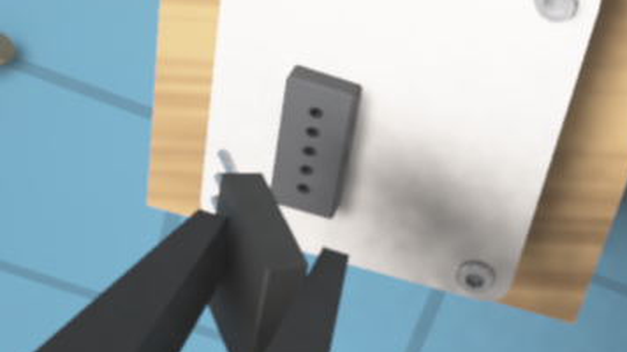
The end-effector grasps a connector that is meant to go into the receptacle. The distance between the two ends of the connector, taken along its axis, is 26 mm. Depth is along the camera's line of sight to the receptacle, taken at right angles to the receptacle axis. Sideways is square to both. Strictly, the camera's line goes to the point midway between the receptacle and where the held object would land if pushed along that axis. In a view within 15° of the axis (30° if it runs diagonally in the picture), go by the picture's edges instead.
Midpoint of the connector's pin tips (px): (215, 199)
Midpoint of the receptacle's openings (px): (309, 152)
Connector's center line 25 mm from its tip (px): (273, 325)
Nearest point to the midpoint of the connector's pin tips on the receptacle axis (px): (259, 235)
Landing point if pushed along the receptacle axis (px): (271, 117)
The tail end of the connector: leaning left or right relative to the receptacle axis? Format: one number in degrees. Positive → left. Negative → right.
-30
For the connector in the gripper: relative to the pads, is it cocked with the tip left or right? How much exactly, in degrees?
Left, 34 degrees
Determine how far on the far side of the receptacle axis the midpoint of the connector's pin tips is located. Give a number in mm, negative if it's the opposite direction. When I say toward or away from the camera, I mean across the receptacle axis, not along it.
-2.2
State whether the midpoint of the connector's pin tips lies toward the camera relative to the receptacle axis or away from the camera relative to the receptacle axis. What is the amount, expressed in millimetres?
Toward, 2.2 mm
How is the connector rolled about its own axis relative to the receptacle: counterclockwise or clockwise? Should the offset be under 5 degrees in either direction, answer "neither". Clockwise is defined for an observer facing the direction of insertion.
neither
